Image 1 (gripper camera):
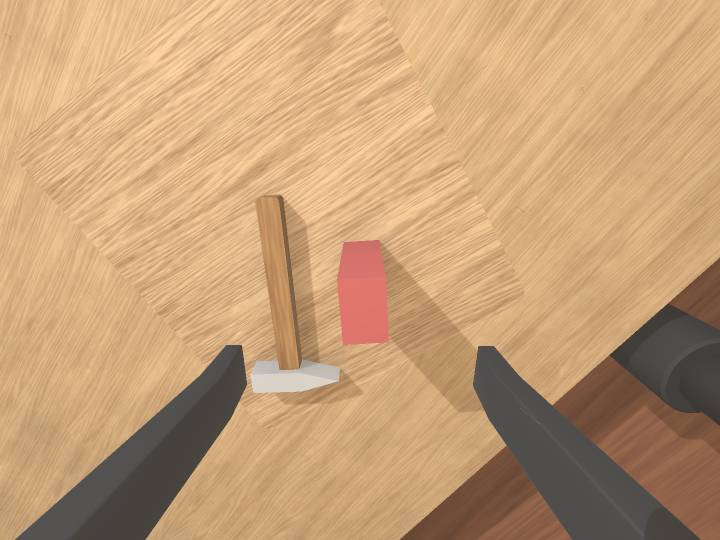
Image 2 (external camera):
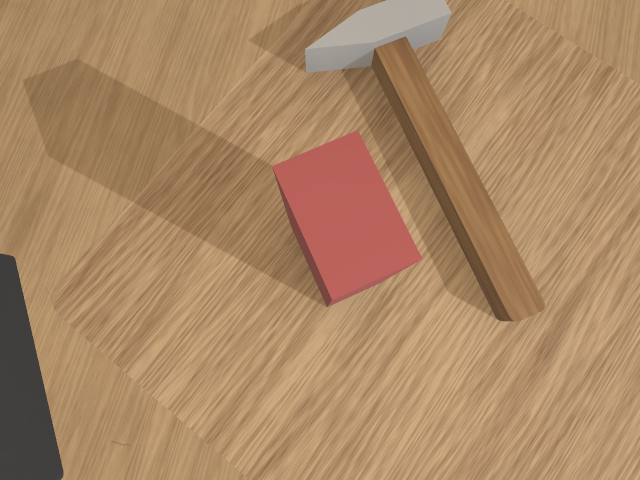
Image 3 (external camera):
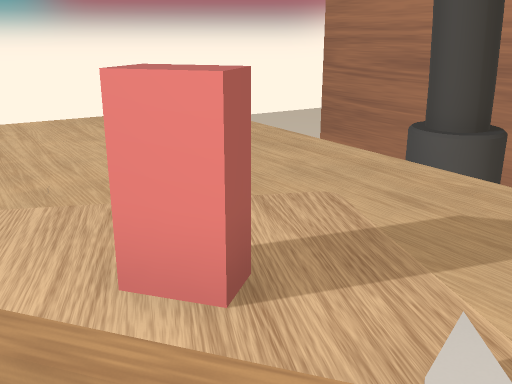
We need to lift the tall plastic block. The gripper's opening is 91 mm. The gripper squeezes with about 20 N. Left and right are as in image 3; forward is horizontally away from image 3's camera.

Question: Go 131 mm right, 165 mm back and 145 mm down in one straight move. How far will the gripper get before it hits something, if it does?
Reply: All the way
